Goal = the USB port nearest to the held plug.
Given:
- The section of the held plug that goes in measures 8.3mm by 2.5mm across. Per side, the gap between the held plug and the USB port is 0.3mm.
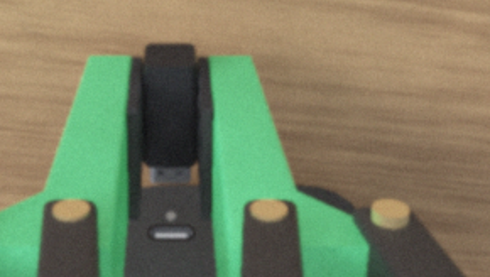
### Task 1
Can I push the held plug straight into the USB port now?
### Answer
Yes. It's lined up and straight, so guide it straight in.
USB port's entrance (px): (171, 232)
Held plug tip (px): (170, 179)
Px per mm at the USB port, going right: 4.8
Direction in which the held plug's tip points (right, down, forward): [0.00, 0.78, 0.62]
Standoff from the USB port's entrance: 16.0 mm
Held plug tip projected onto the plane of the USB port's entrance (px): (170, 233)
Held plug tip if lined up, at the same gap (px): (171, 179)
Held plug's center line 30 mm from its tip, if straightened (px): (170, 62)
